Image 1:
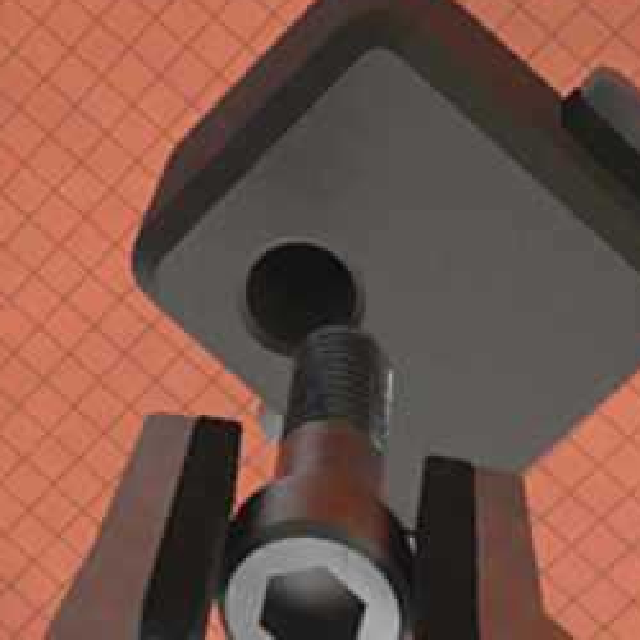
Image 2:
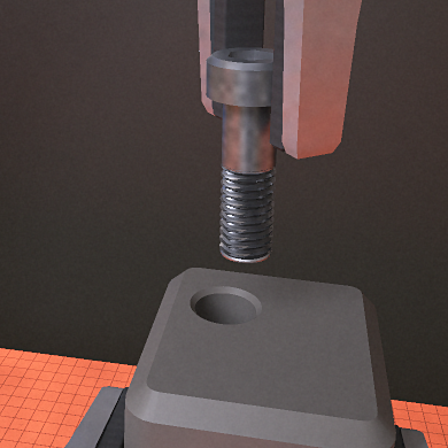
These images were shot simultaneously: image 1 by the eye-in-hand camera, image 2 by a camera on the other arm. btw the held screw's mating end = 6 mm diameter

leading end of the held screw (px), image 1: (342, 366)
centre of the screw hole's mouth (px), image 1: (300, 298)
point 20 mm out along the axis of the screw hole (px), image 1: (276, 464)
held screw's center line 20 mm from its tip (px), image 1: (315, 583)
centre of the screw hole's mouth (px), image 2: (225, 304)
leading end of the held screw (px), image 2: (245, 252)
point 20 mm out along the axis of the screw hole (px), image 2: (238, 146)
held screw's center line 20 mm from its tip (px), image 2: (251, 76)
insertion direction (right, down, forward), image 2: [-0.06, 0.93, 0.35]
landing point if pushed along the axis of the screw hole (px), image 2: (239, 317)
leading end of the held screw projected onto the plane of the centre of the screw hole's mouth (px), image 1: (347, 303)

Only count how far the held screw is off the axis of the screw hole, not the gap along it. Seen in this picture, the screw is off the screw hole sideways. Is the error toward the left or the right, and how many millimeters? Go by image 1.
Toward the right, 3 mm

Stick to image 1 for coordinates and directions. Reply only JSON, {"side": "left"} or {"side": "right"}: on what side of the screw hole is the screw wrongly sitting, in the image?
{"side": "right"}

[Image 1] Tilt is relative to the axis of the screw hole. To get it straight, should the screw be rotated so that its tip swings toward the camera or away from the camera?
Away from the camera

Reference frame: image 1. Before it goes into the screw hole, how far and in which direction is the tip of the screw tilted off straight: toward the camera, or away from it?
3° toward the camera
